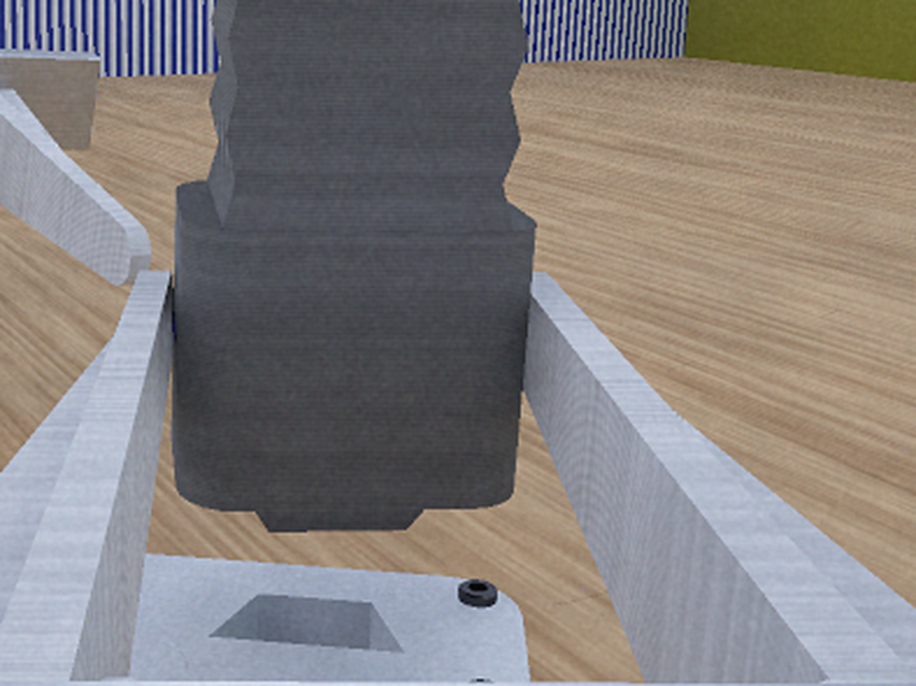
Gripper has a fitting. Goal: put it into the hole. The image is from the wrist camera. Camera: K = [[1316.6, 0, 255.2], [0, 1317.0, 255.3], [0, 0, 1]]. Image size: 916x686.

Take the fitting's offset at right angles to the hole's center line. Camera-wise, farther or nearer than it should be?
Farther

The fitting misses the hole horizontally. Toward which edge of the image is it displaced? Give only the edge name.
right

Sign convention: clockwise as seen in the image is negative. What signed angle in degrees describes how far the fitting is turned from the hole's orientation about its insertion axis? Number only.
13.3
